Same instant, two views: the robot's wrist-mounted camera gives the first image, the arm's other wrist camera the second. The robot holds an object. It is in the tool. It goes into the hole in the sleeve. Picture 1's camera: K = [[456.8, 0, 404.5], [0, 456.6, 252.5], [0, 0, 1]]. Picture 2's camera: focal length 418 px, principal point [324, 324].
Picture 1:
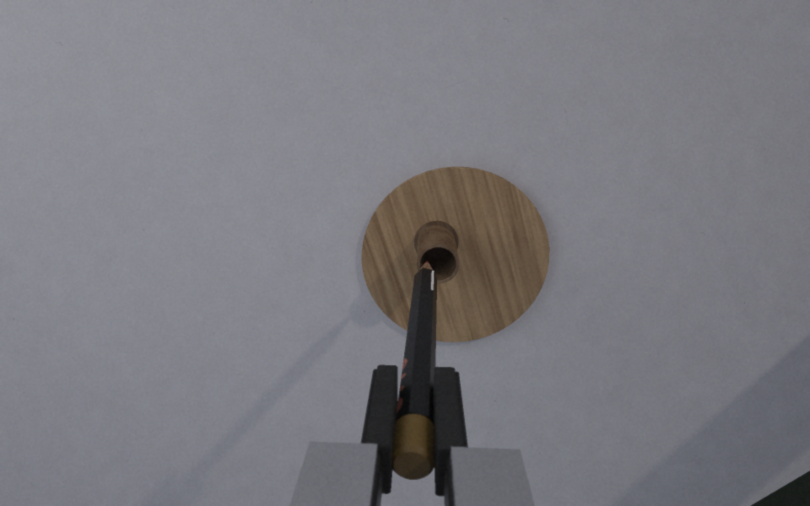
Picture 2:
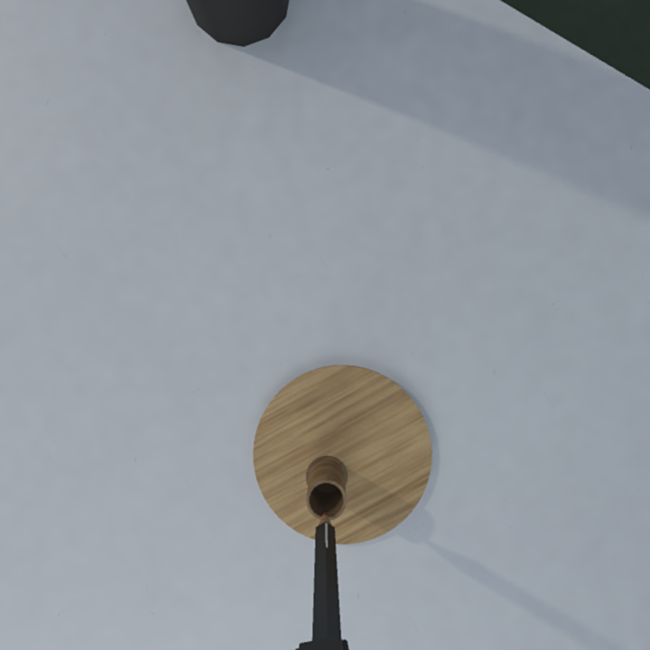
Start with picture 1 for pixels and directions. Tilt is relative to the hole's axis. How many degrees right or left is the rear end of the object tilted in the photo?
2° left.
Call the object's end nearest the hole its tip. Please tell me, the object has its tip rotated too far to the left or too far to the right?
Too far to the right.
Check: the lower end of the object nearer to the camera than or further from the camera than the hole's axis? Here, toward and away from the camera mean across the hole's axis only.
Nearer
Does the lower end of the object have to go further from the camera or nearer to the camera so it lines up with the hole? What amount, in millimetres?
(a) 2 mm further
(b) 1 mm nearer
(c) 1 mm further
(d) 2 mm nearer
a
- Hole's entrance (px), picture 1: [438, 264]
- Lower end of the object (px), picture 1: [427, 262]
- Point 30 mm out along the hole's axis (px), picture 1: [440, 290]
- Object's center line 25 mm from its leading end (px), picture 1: [425, 283]
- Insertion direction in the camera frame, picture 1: [0.04, -0.35, 0.94]
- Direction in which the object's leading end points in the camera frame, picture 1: [0.07, -0.36, 0.93]
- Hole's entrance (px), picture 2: [326, 500]
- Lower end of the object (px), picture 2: [324, 513]
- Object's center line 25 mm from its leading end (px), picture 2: [325, 539]
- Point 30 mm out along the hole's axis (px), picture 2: [326, 528]
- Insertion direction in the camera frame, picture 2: [0.01, 0.00, 1.00]
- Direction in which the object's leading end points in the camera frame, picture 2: [-0.01, -0.04, 1.00]
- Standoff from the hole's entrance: 2 mm
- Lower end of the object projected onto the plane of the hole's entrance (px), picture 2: [324, 511]
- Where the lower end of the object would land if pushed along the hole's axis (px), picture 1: [427, 260]
